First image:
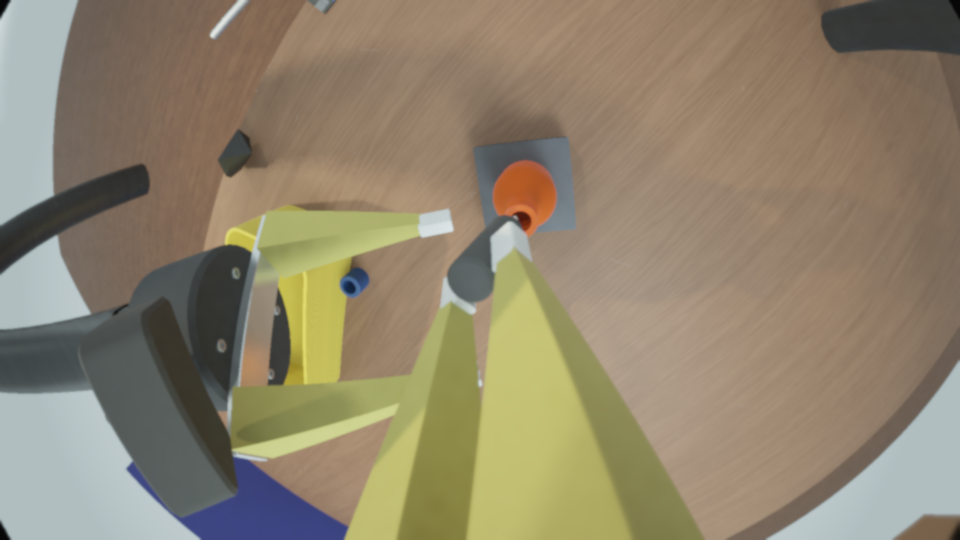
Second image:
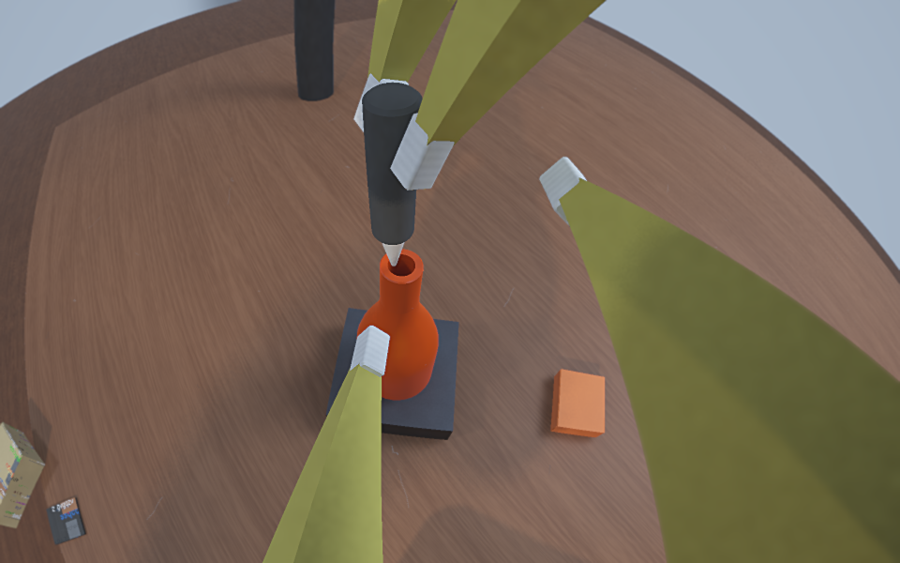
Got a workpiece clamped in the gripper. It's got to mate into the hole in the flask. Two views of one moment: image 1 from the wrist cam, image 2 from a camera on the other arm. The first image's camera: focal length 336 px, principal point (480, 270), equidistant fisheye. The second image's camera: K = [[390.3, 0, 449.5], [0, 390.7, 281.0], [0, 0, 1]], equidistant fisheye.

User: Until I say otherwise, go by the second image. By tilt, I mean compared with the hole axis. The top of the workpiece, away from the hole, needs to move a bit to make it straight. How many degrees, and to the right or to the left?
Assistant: 2° to the right
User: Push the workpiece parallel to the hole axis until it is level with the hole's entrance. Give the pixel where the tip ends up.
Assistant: (393, 268)
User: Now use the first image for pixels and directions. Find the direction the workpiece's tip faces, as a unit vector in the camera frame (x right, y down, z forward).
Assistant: [0.27, -0.38, 0.88]
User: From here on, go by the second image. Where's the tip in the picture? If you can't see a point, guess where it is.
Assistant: (393, 263)
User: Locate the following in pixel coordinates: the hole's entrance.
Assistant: (401, 265)
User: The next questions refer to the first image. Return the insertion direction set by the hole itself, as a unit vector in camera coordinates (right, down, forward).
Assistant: [0.16, -0.40, 0.90]
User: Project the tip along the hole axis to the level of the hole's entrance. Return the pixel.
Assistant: (515, 216)
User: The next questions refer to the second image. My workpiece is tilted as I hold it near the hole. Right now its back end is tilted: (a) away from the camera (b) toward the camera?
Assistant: b
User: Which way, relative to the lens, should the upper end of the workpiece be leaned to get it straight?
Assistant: Away from the lens
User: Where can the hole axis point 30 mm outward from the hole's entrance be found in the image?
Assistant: (406, 200)
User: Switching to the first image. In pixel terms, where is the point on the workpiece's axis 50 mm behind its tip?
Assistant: (485, 259)
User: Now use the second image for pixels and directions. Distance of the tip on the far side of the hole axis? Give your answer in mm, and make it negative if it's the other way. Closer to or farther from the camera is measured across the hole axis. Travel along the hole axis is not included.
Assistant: -1.8
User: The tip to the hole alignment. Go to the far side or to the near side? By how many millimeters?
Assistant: far side, 1.8 mm
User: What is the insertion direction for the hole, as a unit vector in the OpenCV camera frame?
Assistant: [-0.14, 0.58, 0.80]
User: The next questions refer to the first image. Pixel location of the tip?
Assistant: (515, 218)
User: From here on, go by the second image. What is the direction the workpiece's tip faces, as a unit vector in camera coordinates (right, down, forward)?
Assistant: [-0.11, 0.49, 0.86]
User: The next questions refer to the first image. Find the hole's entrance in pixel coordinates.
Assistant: (520, 221)
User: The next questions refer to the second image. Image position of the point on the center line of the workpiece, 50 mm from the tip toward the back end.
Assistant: (392, 150)
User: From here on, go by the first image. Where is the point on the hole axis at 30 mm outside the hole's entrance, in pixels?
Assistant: (517, 243)
